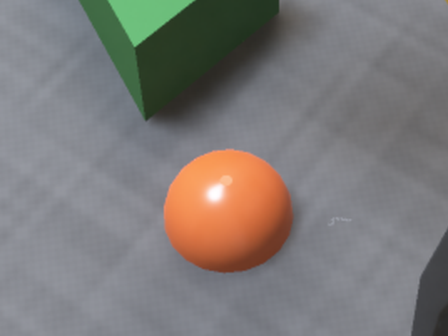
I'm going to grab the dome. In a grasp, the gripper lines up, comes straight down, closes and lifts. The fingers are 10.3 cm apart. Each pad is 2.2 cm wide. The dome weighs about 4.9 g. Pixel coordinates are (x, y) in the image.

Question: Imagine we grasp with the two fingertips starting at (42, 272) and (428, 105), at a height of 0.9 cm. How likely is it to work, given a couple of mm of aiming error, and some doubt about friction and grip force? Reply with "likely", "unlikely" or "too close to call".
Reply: too close to call
